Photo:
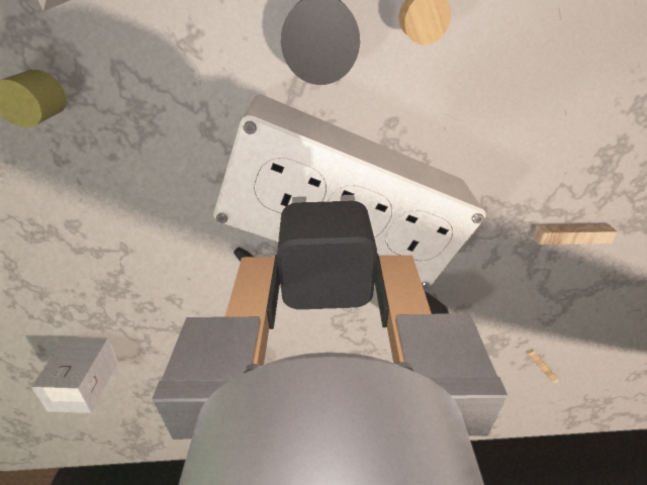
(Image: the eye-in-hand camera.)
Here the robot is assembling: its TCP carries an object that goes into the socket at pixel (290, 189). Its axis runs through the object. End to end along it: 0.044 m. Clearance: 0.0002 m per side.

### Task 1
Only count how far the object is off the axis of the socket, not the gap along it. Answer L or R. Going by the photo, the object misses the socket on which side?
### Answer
R
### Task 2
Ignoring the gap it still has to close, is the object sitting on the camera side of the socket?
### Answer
Yes
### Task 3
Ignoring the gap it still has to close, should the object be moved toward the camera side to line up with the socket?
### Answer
No
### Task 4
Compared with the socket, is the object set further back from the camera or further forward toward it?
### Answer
Further forward
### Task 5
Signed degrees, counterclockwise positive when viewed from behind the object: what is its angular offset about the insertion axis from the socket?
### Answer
+23.9
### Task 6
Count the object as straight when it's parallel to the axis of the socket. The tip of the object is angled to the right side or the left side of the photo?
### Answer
It is angled to the left side.
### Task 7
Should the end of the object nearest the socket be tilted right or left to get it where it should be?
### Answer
right
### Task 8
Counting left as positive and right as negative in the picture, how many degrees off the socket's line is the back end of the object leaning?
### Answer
-2.0°
